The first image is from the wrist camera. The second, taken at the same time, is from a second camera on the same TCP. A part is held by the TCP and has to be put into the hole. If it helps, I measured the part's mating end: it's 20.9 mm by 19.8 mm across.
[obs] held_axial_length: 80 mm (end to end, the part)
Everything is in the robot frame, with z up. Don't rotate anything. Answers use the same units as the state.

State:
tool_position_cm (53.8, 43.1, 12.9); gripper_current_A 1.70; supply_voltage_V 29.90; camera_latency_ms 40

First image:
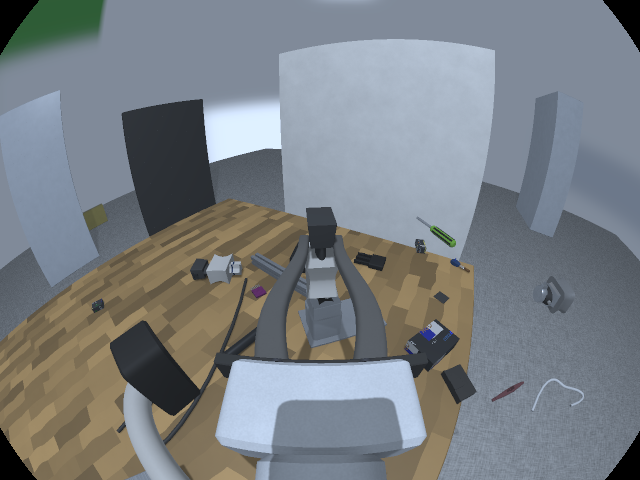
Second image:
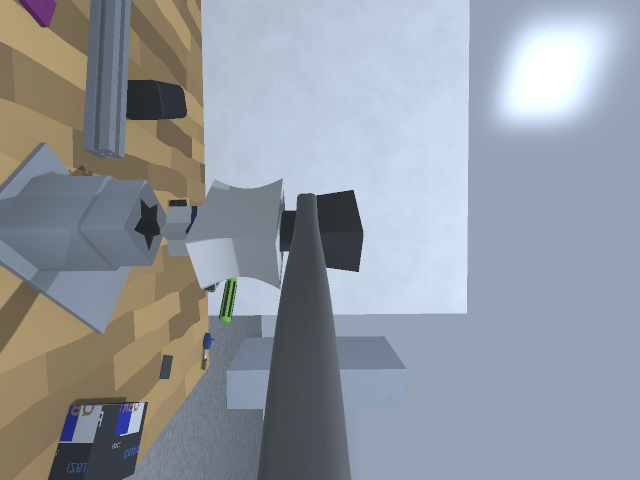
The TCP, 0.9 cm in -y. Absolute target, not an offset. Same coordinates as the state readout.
(53.8, 42.2, 12.9)
